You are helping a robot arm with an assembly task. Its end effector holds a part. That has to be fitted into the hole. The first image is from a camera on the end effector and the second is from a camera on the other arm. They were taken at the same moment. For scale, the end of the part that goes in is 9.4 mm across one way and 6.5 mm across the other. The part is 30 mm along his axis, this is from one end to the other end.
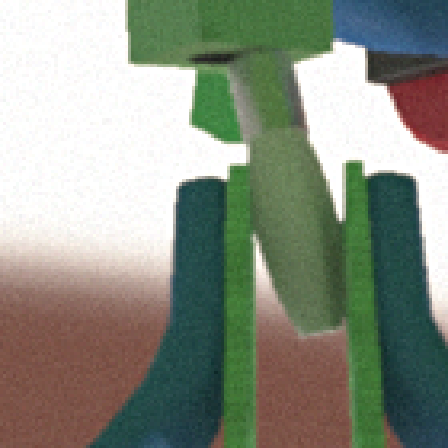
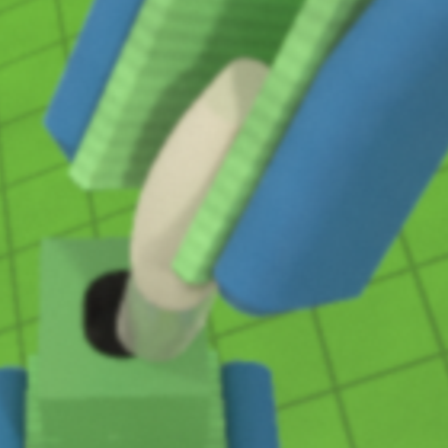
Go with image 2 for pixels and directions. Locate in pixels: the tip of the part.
(162, 320)
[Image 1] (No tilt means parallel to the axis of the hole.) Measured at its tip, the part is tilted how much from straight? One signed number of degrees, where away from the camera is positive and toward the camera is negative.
+5°
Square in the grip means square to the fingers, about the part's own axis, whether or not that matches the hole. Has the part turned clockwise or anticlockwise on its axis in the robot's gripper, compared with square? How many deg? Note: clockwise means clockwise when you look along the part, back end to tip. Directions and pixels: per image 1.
Anticlockwise, 18°
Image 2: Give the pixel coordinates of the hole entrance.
(122, 313)
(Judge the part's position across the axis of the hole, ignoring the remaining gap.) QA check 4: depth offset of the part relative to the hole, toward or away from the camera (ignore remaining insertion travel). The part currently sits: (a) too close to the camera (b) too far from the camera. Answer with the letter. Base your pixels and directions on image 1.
a
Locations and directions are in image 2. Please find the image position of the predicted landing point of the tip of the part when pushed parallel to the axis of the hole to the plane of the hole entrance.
(162, 325)
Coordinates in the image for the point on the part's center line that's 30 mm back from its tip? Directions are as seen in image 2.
(242, 91)
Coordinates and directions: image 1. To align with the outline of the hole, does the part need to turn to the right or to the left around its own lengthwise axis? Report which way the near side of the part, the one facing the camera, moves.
Left
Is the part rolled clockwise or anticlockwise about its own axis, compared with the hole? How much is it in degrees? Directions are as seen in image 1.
Clockwise, 35°
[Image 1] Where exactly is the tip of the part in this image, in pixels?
(260, 61)
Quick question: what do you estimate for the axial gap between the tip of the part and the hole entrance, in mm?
0.8 mm
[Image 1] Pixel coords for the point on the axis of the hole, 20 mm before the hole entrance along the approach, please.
(239, 240)
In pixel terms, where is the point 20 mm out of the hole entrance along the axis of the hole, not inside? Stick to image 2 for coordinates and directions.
(118, 157)
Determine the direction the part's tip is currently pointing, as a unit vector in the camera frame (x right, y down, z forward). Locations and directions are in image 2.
[-0.16, 0.50, 0.85]
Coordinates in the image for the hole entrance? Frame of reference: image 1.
(230, 59)
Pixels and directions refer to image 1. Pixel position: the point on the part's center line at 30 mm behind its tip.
(322, 332)
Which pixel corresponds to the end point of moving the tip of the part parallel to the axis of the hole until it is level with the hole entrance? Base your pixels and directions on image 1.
(260, 54)
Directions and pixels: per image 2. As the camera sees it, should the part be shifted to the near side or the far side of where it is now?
the far side
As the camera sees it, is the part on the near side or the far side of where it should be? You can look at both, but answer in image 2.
the near side
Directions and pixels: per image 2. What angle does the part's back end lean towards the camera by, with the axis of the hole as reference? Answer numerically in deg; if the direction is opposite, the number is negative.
4
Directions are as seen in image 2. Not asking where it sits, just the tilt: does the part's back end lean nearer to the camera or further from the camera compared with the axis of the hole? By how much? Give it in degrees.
Nearer, 4°
